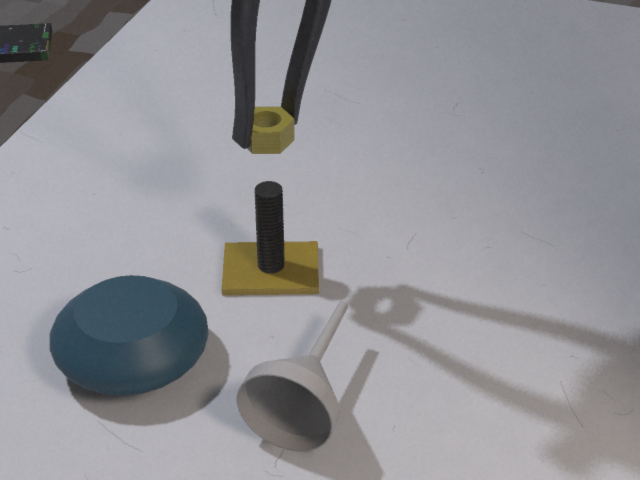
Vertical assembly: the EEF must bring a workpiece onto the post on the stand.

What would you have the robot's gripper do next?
It's lined up and straight, so guide it straight on.
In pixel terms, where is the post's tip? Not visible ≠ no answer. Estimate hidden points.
[268, 188]
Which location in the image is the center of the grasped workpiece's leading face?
[266, 141]
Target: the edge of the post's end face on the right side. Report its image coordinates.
[281, 188]
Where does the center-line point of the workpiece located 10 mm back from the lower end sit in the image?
[266, 125]
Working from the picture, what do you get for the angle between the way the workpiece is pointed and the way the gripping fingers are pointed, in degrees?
12
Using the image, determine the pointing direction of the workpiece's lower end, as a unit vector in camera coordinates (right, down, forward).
[0.01, 0.79, 0.62]
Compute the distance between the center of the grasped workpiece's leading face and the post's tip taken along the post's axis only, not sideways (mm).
30.9
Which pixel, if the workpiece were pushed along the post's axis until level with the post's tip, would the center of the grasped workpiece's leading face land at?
[268, 188]
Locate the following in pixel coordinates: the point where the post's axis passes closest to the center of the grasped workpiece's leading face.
[266, 140]
